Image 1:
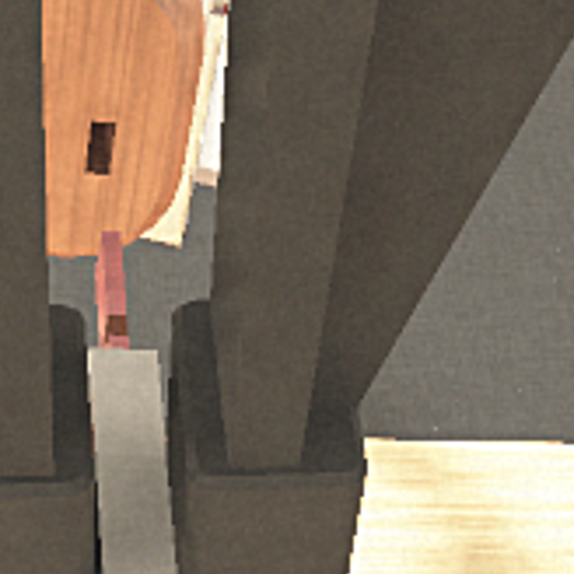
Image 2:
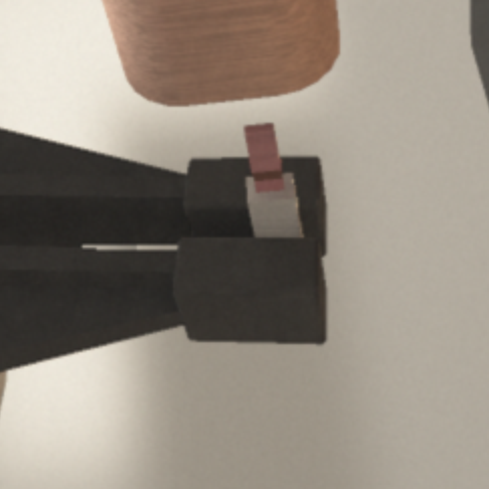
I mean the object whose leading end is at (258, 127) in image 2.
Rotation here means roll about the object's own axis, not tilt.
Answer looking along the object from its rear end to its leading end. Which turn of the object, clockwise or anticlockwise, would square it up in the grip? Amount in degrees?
Anticlockwise, 6.1°

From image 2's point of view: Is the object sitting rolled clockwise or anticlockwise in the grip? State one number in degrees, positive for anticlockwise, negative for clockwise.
6.1

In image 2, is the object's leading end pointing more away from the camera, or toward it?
Toward

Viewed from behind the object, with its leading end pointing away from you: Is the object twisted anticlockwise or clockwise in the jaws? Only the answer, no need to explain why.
Clockwise
